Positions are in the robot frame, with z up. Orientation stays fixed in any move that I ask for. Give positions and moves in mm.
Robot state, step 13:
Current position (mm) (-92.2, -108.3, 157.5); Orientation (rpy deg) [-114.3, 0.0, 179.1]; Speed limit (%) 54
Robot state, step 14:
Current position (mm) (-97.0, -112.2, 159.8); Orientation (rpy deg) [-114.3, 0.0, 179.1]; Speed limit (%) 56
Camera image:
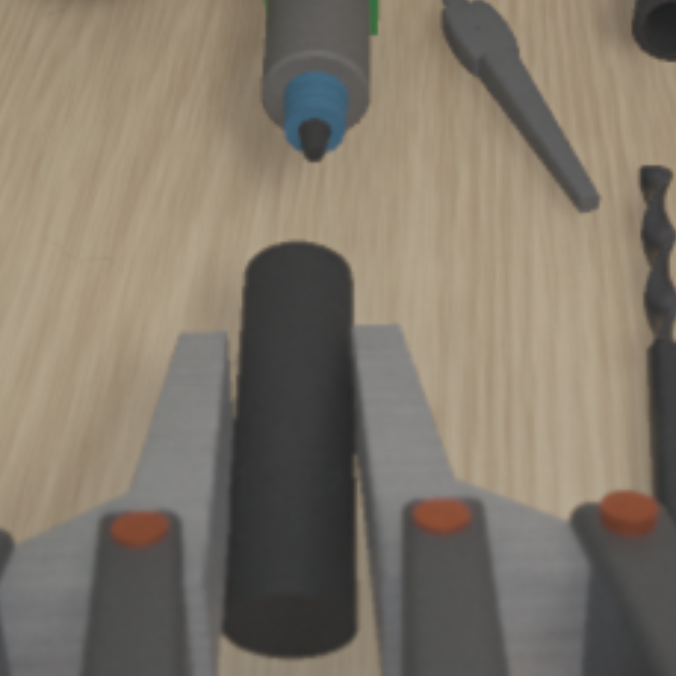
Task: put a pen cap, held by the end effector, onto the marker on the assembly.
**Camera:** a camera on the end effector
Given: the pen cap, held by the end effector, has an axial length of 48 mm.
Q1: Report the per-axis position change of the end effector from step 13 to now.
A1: (-4.8, -3.9, 2.3)

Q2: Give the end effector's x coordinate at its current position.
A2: -97.0 mm

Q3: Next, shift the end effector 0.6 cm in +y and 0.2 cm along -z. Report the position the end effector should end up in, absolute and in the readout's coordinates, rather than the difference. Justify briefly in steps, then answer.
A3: Now at (-97.0, -112.2, 159.8)
Move by (0.0, 6.0, -2.0)
x: -97.0 + 0.0 = -97.0
y: -112.2 + 6.0 = -106.2
z: 159.8 - 2.0 = 157.8
Answer: (-97.0, -106.2, 157.8)
